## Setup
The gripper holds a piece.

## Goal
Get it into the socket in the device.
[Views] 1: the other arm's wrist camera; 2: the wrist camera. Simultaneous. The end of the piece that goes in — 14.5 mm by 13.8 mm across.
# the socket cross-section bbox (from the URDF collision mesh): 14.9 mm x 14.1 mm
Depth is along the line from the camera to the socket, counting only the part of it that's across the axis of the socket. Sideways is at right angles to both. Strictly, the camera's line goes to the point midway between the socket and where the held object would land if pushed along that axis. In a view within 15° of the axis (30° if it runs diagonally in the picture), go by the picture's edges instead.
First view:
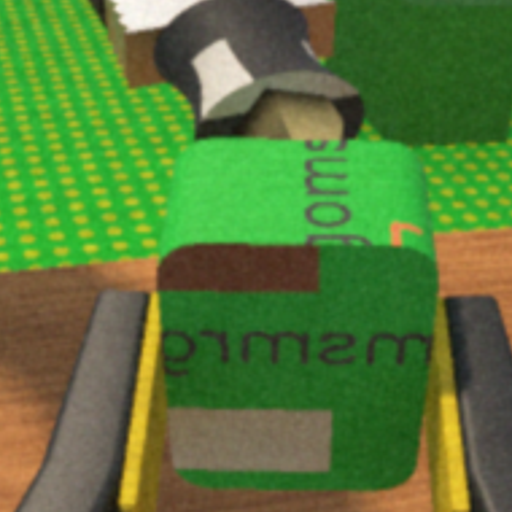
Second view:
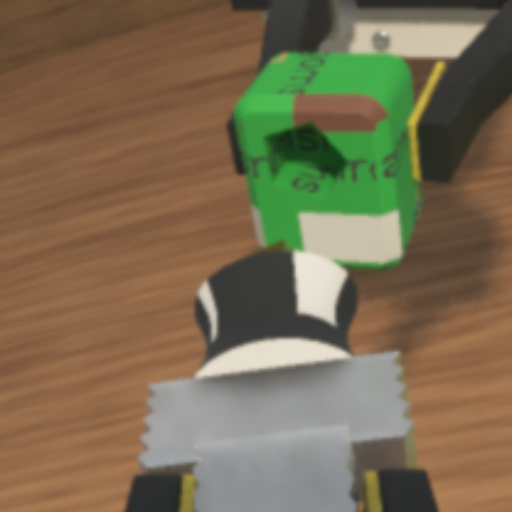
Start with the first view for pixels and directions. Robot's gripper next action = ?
Tilt the piece's tail end 19° to the right and 4° away from the viewer, pivoting on its leading end. Shift the piece 0.0083 m toward the viewer. Then push it straight in.
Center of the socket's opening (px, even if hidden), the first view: (310, 216)
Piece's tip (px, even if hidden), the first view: (306, 175)
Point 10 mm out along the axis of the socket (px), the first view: (310, 165)
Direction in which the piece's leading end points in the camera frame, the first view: [0.31, 0.68, -0.67]
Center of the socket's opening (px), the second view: (303, 161)
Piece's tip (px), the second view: (275, 271)
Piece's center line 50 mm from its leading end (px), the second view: (280, 481)
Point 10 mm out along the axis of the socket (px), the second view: (285, 191)
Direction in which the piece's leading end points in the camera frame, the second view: [0.00, -0.68, 0.73]
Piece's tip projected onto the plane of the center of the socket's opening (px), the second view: (312, 204)
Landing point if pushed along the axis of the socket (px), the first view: (306, 275)
